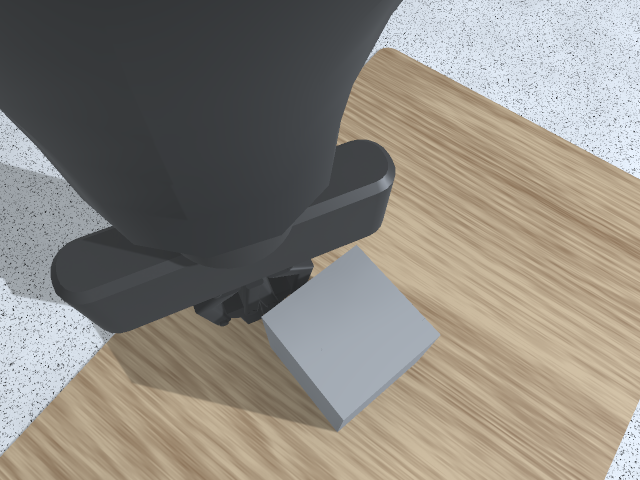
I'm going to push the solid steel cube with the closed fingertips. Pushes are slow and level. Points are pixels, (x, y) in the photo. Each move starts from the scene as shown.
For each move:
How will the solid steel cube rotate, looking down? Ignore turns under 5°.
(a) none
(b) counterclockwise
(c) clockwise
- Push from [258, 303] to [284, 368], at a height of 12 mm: b
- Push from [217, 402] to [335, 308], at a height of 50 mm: c
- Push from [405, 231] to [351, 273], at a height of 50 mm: b
